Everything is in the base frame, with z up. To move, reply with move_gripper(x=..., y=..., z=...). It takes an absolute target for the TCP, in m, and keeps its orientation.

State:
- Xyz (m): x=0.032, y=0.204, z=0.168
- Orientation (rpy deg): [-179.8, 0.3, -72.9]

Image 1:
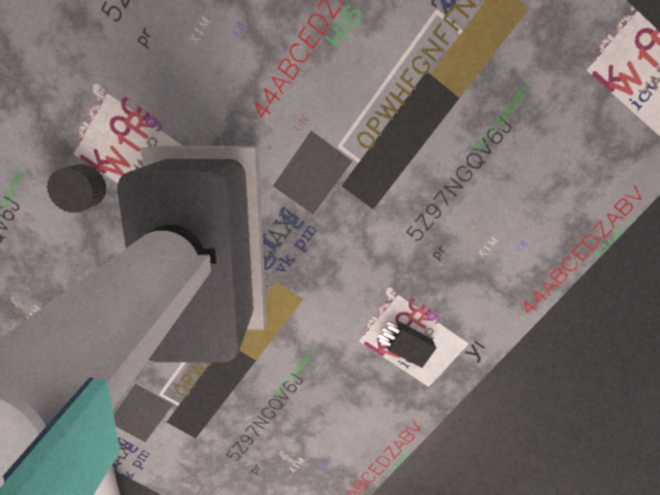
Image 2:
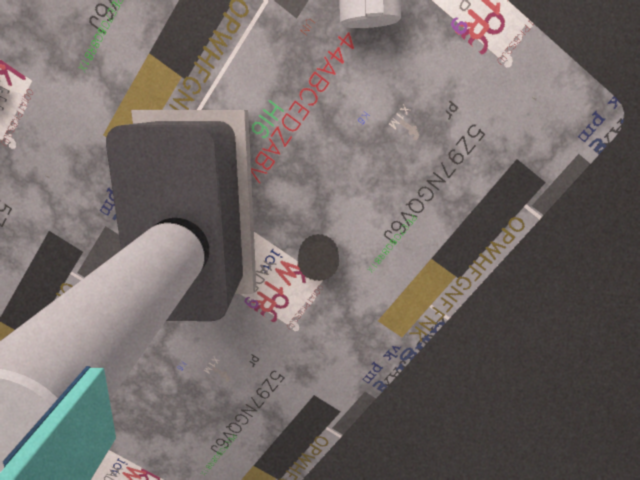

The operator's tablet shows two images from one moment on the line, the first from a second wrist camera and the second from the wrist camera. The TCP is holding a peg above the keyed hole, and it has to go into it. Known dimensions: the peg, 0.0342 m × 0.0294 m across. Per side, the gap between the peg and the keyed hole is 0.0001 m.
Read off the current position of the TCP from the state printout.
x=0.032, y=0.204, z=0.168
